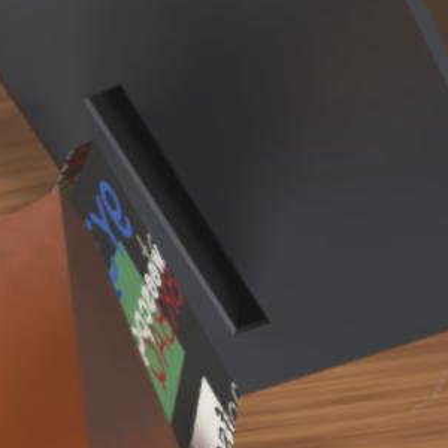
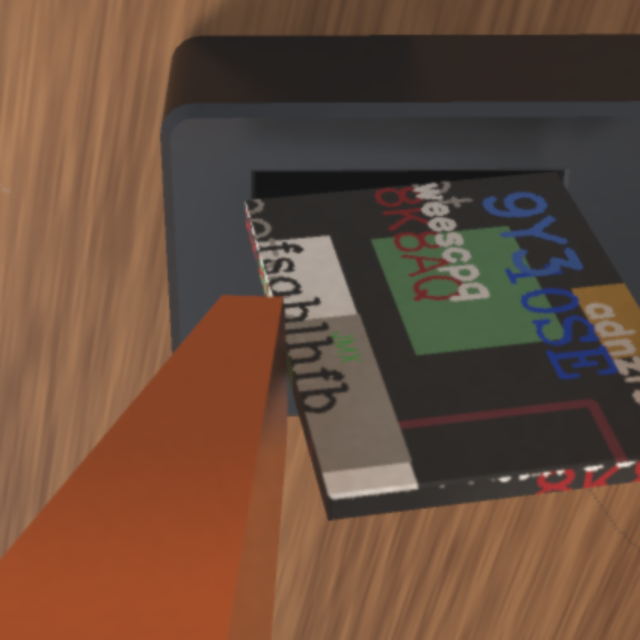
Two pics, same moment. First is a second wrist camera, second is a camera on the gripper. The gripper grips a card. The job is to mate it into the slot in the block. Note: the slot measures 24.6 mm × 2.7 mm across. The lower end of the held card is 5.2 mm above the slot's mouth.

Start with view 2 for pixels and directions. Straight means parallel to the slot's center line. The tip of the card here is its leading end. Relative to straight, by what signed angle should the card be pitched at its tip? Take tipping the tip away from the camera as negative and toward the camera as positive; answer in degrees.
-7°
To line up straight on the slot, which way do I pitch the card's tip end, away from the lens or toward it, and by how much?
Away from the lens, 7°
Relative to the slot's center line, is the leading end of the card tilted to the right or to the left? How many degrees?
8° left
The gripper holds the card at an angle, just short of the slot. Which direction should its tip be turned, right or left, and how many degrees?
Right, 8 degrees
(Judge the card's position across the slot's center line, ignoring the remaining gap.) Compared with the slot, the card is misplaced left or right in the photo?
Left
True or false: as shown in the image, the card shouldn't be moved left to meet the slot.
True
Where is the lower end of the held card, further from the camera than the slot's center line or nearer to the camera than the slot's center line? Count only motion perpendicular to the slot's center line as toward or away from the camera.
nearer
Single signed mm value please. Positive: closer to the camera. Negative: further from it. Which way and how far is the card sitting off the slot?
2
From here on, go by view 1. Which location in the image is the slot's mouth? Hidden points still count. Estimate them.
[180, 215]
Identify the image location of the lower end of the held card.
[157, 274]
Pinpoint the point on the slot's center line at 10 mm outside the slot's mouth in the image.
[166, 292]
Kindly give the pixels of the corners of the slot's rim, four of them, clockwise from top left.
[87, 100], [118, 86], [265, 321], [235, 331]
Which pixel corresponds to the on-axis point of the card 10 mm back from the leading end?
[141, 335]
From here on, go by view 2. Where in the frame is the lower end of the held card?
[401, 196]
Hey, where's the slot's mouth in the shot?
[409, 187]
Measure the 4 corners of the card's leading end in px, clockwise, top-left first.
[244, 199], [555, 170], [552, 193], [245, 222]
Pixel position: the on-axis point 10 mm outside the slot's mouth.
[420, 249]
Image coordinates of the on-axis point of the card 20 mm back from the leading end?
[473, 359]
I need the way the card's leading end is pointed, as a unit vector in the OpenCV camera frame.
[-0.18, -0.60, 0.78]
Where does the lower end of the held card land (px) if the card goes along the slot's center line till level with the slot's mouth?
[396, 165]
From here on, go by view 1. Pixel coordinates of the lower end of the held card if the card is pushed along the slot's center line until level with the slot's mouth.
[165, 234]
